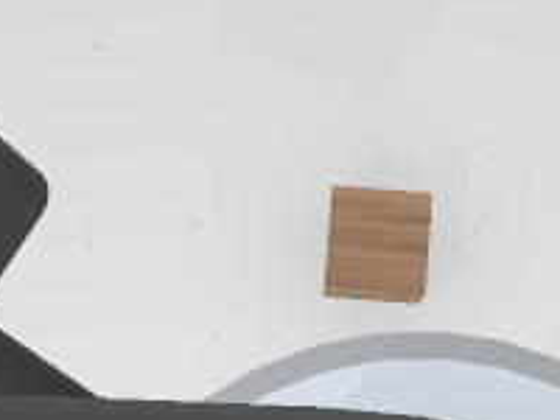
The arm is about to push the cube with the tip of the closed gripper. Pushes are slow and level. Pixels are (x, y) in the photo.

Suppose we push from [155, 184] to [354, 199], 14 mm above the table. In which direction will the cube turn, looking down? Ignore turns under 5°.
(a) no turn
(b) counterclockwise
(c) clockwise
c
